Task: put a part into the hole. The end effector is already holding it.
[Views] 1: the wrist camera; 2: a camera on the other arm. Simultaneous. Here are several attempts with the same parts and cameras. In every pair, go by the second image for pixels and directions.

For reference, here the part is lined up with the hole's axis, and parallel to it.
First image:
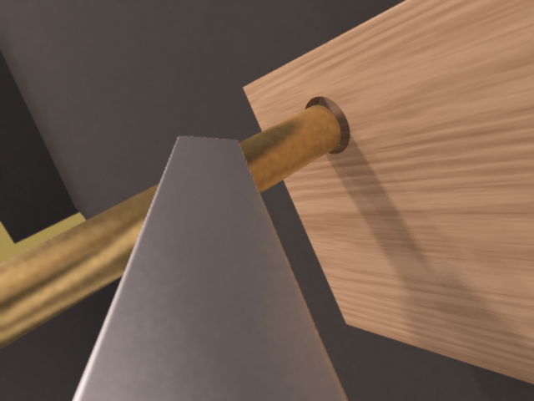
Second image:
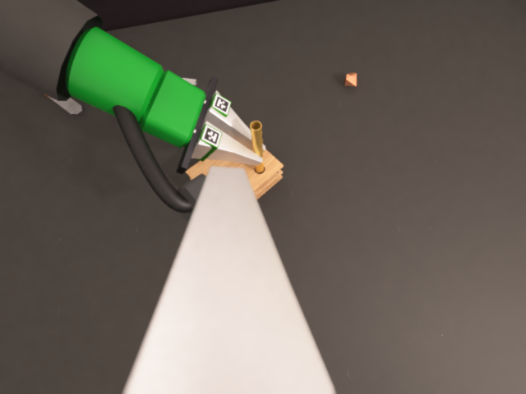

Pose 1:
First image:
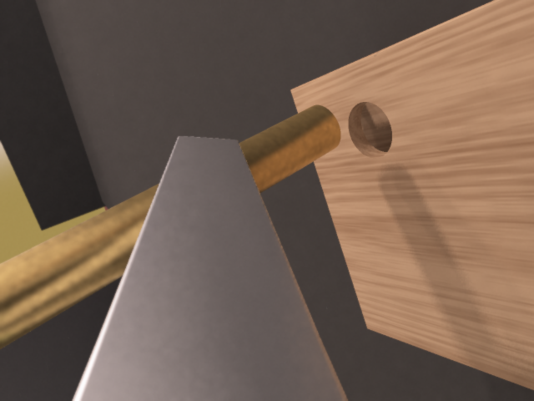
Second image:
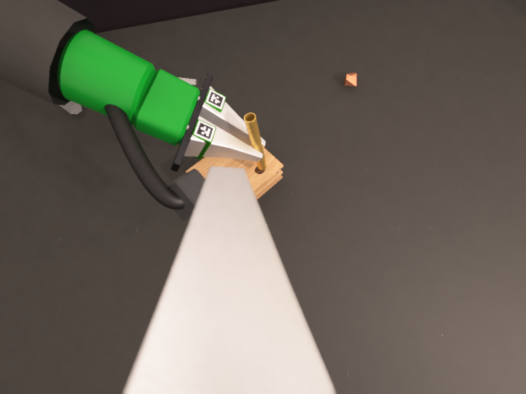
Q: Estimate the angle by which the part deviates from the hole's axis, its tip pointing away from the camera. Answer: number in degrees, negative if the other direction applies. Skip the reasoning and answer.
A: -3
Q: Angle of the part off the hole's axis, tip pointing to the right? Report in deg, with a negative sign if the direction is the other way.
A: 6
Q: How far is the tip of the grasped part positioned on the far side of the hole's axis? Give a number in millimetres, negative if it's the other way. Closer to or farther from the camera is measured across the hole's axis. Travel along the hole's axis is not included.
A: -2.7
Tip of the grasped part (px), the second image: (262, 165)

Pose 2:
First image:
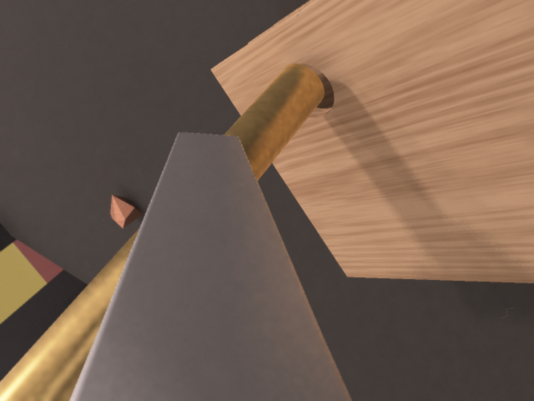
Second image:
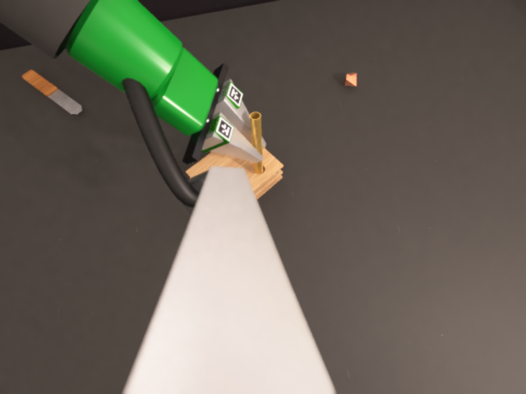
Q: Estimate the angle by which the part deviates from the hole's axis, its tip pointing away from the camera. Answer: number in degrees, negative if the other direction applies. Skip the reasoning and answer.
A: -10
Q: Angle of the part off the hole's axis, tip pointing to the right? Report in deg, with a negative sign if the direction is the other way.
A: -1
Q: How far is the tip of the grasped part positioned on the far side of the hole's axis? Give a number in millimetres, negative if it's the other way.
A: -4.5
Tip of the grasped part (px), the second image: (258, 170)

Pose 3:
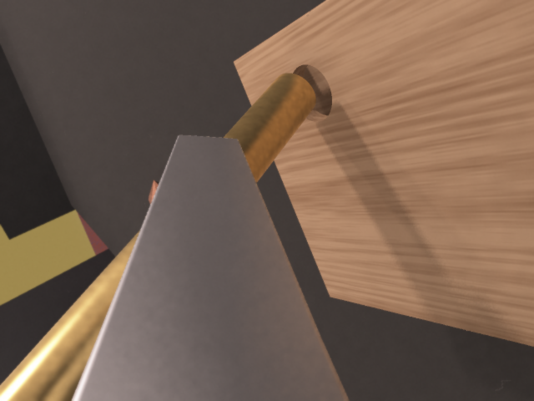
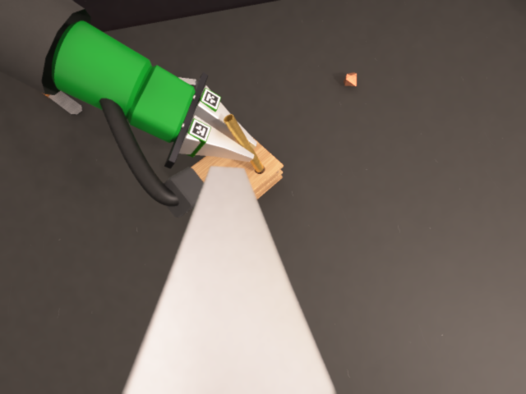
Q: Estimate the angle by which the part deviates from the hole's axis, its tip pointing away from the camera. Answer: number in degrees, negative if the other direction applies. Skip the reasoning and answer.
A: -10
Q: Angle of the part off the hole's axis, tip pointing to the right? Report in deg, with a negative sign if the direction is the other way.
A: 18
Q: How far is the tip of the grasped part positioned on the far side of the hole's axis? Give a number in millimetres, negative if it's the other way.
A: -1.8
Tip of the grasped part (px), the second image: (259, 168)
